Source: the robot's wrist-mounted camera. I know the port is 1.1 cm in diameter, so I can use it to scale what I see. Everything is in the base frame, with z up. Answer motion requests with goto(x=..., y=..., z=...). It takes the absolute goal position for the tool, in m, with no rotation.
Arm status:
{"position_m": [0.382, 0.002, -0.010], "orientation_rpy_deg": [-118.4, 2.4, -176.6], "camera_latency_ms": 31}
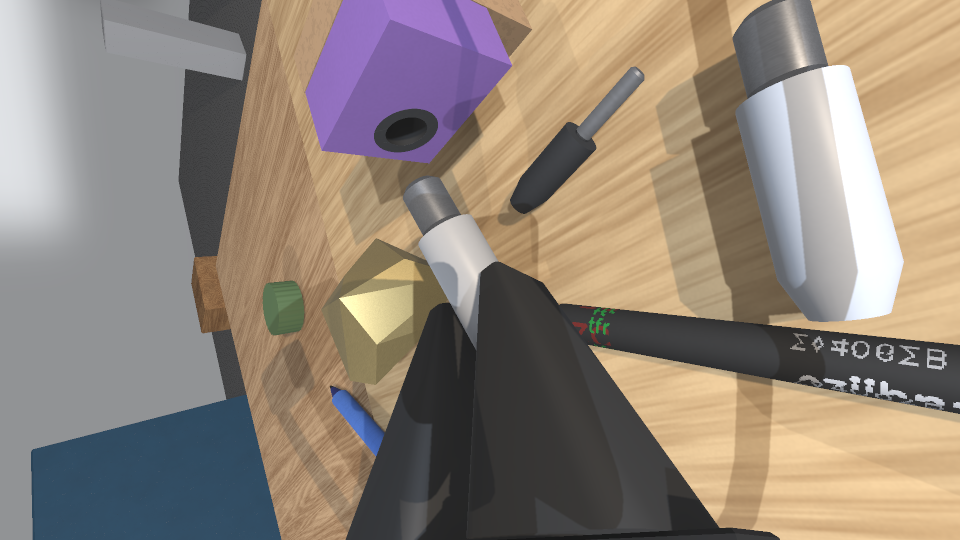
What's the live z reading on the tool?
-0.010
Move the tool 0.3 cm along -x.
goto(x=0.379, y=0.002, z=-0.010)
